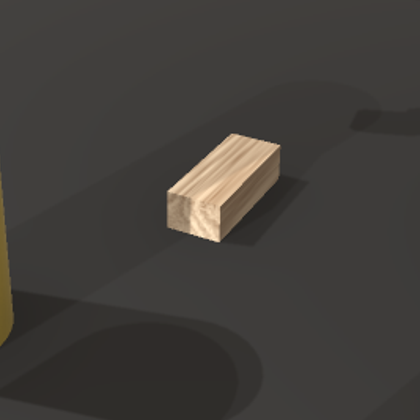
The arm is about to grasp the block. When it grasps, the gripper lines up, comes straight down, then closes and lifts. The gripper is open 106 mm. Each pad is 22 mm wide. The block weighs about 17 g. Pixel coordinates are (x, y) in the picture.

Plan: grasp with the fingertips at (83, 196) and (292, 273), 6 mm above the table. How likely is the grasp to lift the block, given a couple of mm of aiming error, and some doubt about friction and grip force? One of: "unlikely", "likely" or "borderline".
borderline
